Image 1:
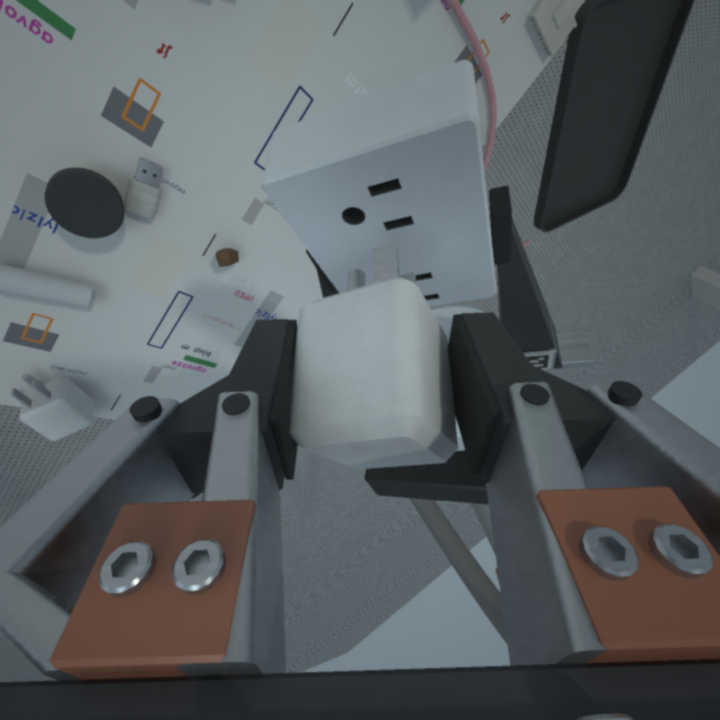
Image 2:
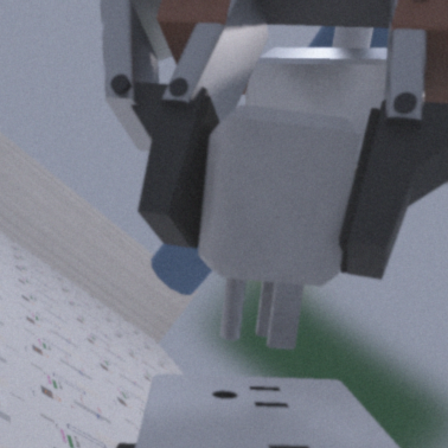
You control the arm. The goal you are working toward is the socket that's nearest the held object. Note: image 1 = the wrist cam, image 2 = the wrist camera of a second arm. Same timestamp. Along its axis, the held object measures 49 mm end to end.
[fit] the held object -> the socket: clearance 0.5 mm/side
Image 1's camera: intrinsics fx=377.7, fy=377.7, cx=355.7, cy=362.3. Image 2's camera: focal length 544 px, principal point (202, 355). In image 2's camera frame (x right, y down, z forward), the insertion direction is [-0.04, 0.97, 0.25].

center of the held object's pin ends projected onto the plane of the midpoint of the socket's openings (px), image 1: (378, 222)
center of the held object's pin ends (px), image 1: (376, 267)
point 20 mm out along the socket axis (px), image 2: (252, 318)
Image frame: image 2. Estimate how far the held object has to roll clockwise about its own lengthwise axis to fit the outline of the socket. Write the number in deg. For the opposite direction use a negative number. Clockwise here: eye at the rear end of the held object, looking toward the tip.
5
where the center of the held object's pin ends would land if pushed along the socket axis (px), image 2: (249, 401)
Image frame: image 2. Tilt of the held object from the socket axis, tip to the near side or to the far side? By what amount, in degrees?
1° to the near side
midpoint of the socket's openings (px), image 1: (373, 211)
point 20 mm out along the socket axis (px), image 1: (370, 271)
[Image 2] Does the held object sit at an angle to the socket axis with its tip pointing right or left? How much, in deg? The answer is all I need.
3° left
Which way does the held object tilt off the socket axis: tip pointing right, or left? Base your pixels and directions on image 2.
left
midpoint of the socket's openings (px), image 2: (247, 395)
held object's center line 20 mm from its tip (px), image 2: (263, 256)
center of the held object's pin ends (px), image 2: (253, 340)
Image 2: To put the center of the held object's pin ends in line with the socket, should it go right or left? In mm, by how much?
0.5 mm left
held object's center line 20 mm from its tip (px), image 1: (377, 333)
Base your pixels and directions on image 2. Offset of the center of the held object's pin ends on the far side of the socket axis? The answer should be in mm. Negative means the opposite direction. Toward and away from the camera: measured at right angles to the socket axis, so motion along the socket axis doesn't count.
-4.2
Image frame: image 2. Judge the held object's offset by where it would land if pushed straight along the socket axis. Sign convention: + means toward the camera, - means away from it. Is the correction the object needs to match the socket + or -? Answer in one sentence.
The correction is -.
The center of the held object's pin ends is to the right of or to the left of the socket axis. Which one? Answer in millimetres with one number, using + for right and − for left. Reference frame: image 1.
1.5
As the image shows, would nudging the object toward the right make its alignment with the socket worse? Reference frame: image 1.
Yes
